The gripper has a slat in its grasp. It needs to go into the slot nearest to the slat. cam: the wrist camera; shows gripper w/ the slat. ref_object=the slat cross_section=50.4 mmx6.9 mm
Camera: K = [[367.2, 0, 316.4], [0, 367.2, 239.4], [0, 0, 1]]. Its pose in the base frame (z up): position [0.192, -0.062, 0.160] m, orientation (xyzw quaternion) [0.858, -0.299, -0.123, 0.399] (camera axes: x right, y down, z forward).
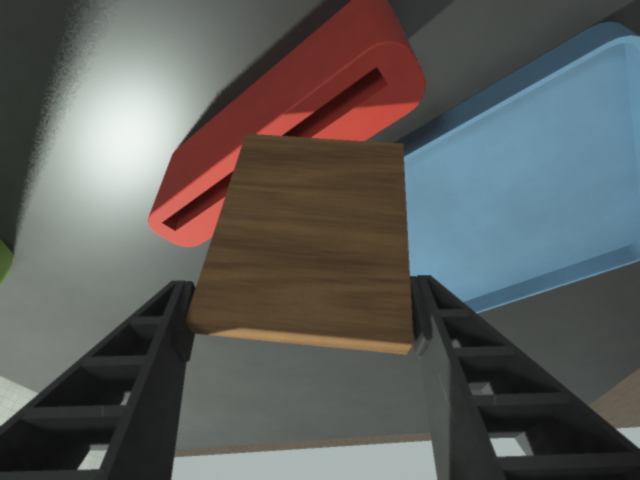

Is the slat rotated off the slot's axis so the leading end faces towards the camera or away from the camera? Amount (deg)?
5° towards
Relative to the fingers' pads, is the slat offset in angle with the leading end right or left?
right
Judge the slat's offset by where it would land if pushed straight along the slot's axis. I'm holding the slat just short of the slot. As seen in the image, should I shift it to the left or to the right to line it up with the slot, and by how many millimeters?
To the left, 1.1 mm
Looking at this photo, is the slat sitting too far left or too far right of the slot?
It's sitting too far right.
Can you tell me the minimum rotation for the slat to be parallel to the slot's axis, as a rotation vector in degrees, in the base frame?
[0, 9, 0]
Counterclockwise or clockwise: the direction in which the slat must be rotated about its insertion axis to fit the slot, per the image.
counterclockwise
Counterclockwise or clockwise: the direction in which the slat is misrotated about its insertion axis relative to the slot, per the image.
clockwise
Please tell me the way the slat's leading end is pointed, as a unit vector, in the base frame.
[0.16, 0.00, -0.99]
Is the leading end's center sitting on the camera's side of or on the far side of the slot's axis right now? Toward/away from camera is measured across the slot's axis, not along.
far side
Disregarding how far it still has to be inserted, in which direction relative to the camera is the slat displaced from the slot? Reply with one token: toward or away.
away
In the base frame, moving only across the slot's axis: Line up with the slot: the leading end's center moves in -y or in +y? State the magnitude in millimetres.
2.0 mm +y
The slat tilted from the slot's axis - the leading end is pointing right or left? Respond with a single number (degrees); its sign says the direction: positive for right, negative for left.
8
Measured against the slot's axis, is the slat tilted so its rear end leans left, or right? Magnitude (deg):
8° left
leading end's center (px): [323, 146]
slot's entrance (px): [318, 121]
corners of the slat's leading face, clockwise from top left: [245, 133], [403, 143], [399, 159], [249, 149]
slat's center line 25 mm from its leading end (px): [315, 204]
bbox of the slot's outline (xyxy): [258, 66, 388, 164]
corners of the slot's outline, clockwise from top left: [258, 152], [376, 66], [388, 84], [271, 164]
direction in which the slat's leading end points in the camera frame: [0.10, -0.82, 0.57]
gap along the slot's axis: 12.6 mm
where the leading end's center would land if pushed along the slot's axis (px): [322, 125]
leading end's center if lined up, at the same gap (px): [319, 142]
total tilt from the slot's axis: 9°
